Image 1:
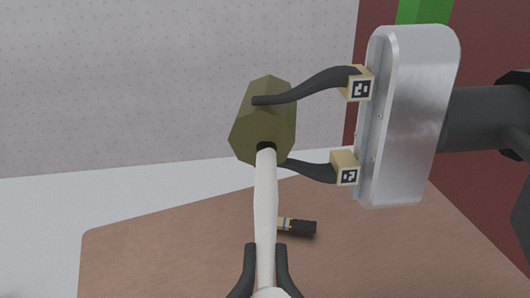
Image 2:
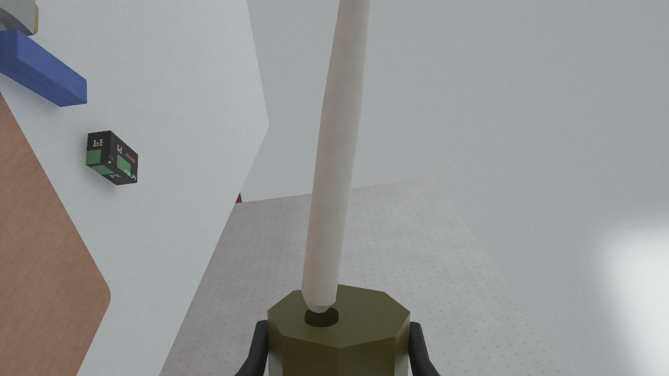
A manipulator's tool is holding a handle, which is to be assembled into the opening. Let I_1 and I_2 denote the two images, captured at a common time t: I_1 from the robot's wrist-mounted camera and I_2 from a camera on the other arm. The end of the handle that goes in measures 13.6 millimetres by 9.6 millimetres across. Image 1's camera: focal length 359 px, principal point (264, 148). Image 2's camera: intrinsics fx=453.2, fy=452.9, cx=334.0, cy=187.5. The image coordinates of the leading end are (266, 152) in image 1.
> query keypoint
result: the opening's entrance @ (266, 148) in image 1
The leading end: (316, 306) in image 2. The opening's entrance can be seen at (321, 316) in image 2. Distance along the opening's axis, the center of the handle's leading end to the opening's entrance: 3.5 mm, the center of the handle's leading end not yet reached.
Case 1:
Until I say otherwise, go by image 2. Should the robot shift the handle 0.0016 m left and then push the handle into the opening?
No. That move goes the wrong way. Swing the handle's back end 6° left and 6° away from the camera, pivoting on its leading end. Twist it 23° clockwise, as seen from its back end. Move the handle 0.0016 m right. Then slide it straight in.
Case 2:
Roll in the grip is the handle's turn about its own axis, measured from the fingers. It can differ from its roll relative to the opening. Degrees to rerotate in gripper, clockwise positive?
+24°
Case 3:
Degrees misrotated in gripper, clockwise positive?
-24°
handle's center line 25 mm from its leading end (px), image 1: (266, 169)
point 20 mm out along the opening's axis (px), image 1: (263, 163)
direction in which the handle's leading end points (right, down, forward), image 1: [0.01, -0.41, 0.91]
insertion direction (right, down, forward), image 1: [0.10, -0.51, 0.85]
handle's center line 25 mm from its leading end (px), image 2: (325, 232)
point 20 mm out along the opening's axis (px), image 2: (321, 256)
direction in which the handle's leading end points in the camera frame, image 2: [-0.12, 0.96, 0.26]
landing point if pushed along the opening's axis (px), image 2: (316, 316)
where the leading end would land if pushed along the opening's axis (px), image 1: (266, 150)
